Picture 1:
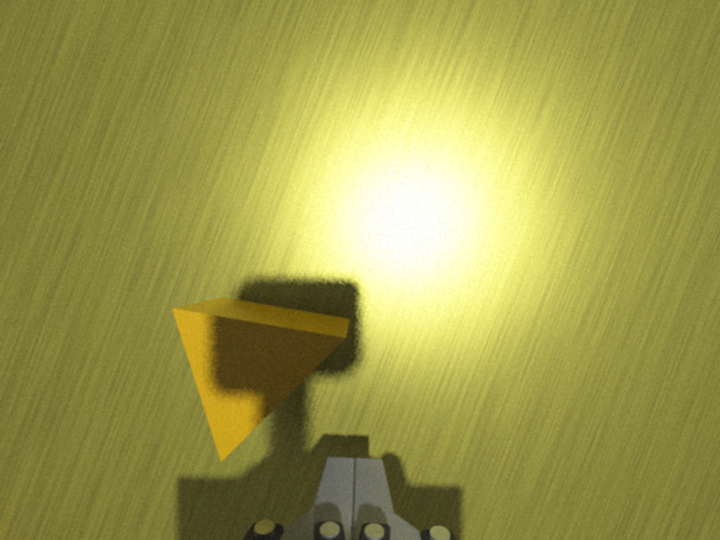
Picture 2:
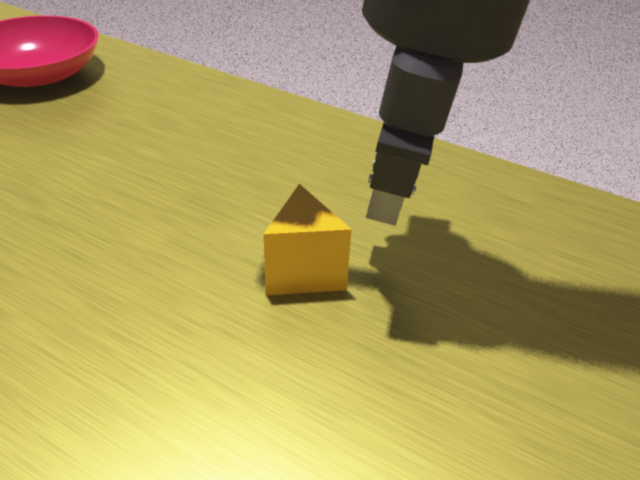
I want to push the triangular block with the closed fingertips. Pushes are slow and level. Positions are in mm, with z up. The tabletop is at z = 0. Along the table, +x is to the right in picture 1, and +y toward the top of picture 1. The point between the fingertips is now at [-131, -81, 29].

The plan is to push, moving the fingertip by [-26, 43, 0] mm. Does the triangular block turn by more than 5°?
Yes

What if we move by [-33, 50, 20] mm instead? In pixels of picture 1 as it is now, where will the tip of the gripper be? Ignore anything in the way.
[229, 333]

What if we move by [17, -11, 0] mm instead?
[406, 517]
